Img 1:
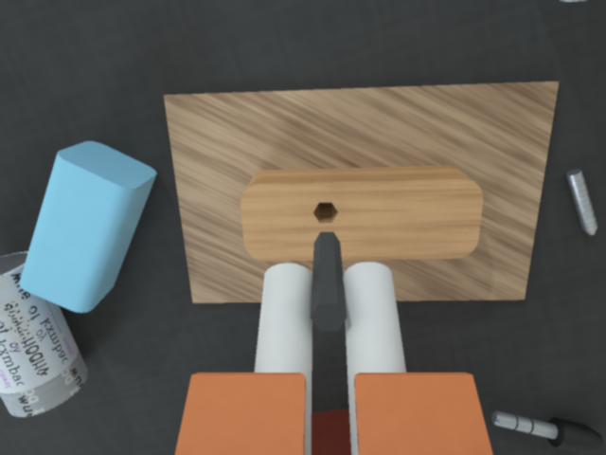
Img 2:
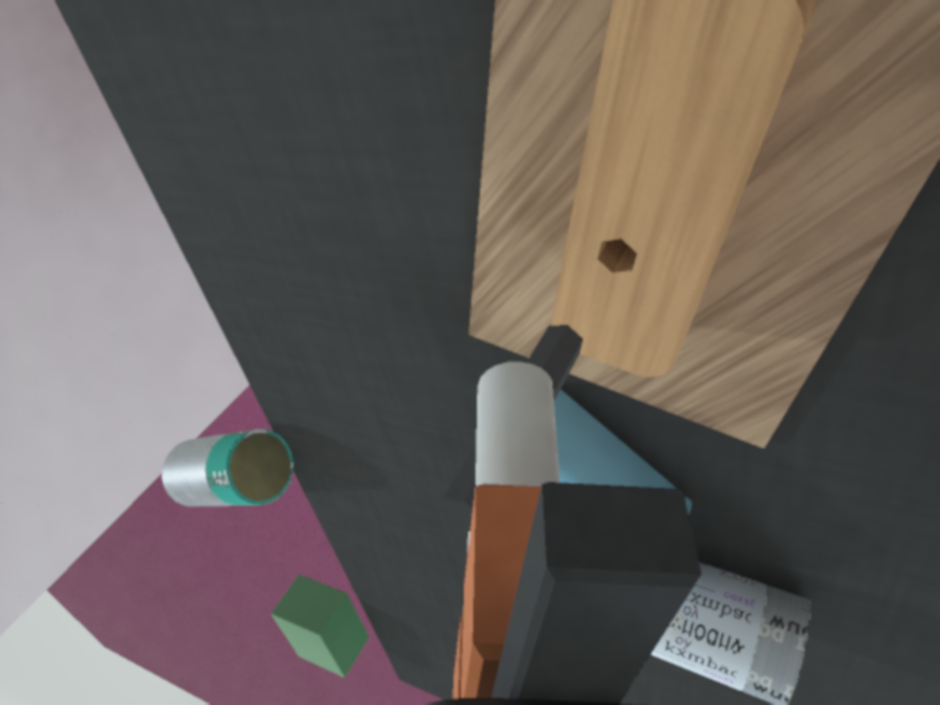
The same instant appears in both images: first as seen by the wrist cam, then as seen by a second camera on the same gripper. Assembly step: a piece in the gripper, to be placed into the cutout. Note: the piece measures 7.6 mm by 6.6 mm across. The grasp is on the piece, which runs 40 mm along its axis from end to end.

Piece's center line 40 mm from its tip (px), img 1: [328, 316]
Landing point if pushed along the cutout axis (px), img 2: [613, 253]
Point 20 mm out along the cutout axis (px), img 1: [325, 233]
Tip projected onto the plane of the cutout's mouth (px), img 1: [326, 210]
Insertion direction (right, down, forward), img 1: [0.04, -0.35, 0.93]
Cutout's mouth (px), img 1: [325, 212]
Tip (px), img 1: [327, 242]
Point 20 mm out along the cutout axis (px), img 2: [584, 313]
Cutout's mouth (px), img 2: [616, 256]
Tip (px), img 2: [564, 339]
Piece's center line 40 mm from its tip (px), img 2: [463, 513]
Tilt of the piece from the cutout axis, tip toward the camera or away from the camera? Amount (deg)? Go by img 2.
0°
